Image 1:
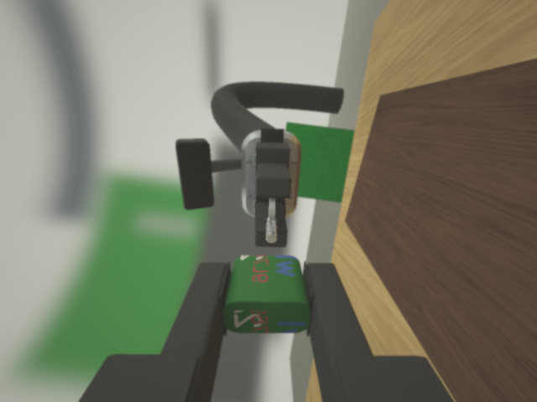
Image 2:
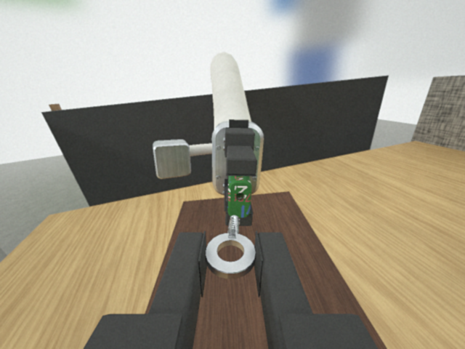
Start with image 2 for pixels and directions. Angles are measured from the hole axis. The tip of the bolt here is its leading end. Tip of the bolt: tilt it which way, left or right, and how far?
6° to the left
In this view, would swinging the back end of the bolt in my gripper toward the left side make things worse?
Yes
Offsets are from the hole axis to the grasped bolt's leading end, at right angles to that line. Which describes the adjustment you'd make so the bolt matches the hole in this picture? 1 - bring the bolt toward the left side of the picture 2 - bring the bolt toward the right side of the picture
2
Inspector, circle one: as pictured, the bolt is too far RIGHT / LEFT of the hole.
Left
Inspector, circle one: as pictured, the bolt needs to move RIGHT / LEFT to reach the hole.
Right
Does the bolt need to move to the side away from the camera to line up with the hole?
No
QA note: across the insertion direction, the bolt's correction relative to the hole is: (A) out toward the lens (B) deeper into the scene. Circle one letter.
A
